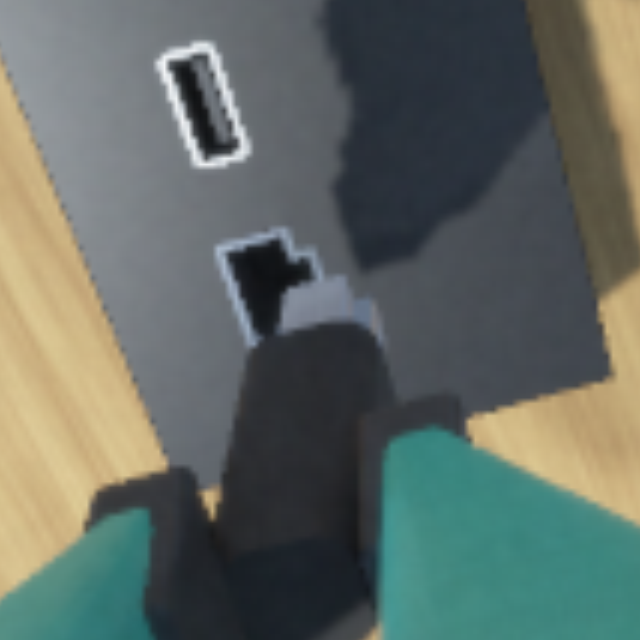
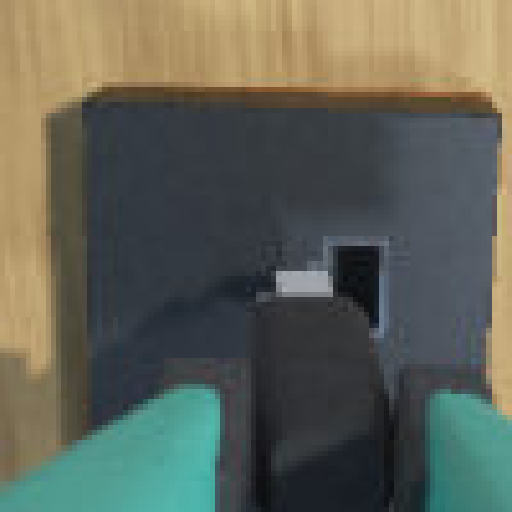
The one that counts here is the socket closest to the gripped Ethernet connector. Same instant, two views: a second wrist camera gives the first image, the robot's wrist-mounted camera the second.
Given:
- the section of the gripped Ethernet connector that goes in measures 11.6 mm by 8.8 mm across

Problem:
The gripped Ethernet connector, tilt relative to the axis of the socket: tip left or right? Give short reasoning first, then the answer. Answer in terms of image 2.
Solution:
Tip at (301, 313)
50 mm back along its center line: (326, 472)
If it were straight, that would be at (290, 444)
The difference has a component of 35.3 px right
At about 10.26 px/mm, that's 35.3 / 10.26 = 3.4 mm
Its tail end leans asin(3.4 / 50) = 4° that way, so its tip points left
Answer: left
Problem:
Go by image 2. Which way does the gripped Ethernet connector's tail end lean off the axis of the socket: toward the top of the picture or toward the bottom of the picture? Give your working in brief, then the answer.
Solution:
Tip at (301, 313)
50 mm back along its center line: (326, 472)
If it were straight, that would be at (290, 444)
The difference has a component of 30.0 px toward the bottom of the picture
At about 9.62 px/mm, that's 30.0 / 9.62 = 3.1 mm
Its tail end leans asin(3.1 / 50) = 4° that way, so its tip points toward the top of the picture
Answer: down
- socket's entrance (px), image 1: (268, 288)
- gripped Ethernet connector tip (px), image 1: (330, 327)
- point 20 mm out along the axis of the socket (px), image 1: (270, 370)
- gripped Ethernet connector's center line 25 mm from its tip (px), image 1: (318, 436)
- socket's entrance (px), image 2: (354, 287)
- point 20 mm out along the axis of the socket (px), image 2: (356, 324)
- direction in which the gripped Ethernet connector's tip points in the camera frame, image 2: [-0.12, -0.34, 0.93]
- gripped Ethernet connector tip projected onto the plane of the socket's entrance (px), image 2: (303, 287)
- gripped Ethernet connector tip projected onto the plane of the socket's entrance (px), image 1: (325, 271)
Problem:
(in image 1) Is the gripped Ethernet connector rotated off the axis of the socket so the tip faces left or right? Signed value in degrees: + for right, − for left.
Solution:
5
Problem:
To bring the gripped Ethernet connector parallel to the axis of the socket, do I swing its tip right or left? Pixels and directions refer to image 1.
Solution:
left
